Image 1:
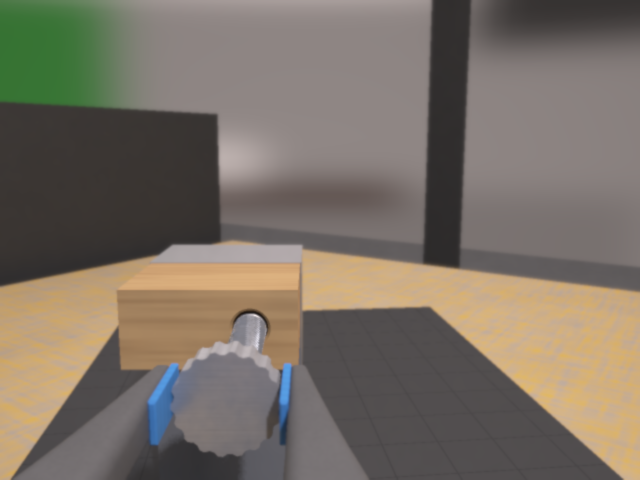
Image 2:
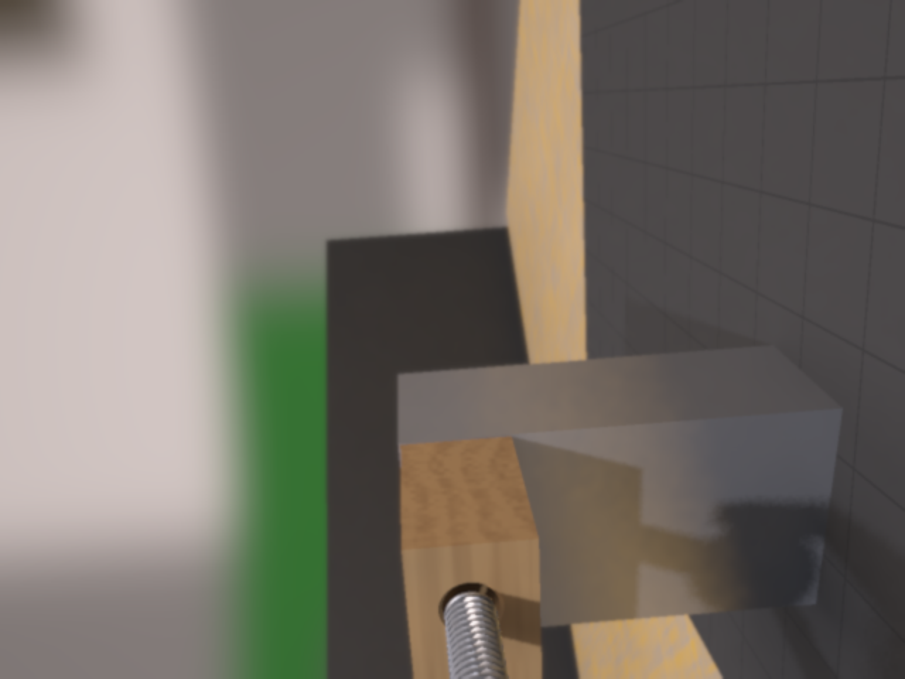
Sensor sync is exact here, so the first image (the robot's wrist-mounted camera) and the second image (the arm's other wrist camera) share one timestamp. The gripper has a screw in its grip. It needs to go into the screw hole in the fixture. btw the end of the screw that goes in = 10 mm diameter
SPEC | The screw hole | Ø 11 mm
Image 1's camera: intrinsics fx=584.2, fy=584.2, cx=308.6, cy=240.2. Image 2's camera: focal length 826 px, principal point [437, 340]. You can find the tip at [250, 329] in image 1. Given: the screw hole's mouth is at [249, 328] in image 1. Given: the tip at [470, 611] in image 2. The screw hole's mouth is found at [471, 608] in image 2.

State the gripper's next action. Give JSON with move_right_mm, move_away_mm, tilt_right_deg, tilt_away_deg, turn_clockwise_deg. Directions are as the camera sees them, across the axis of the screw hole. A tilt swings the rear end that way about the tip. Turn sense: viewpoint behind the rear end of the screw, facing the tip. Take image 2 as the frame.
{"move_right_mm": 0.2, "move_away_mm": 0.3, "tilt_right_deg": 0, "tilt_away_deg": 0, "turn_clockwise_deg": 0}
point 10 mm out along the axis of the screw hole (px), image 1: [246, 339]
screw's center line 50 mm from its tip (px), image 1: [227, 402]
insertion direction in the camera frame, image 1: [0.00, -0.17, 0.99]
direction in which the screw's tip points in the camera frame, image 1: [0.00, -0.17, 0.99]
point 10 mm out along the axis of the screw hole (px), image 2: [476, 647]
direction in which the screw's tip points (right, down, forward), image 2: [-0.05, -0.38, 0.92]
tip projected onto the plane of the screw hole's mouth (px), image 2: [470, 607]
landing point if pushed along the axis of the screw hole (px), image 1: [250, 327]
